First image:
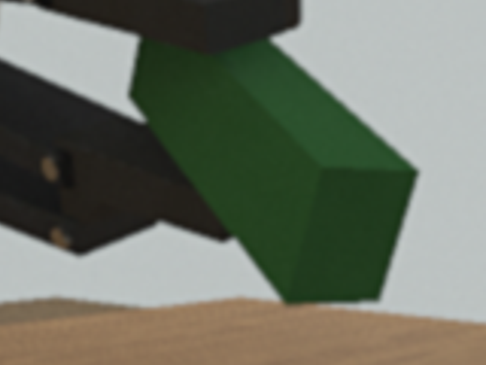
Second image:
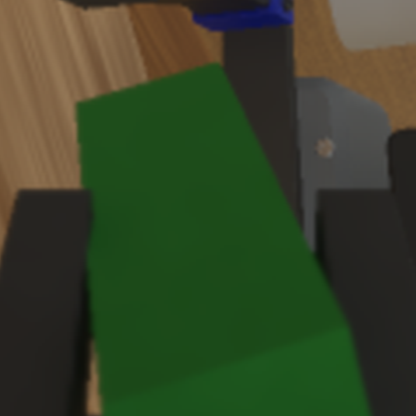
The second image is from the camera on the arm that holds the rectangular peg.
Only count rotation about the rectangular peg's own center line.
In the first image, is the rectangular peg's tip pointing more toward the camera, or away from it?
toward
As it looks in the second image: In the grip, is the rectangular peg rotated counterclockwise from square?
yes
